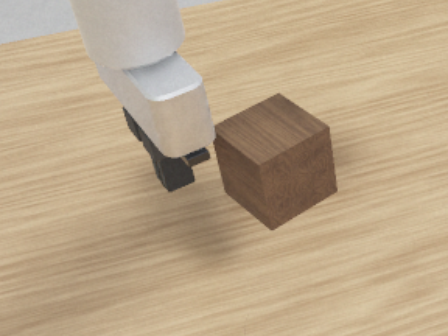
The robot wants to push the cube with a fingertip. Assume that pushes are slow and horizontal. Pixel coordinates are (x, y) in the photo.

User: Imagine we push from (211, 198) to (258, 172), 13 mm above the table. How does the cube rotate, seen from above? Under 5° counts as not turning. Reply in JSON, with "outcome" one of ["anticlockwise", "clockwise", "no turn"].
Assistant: {"outcome": "clockwise"}
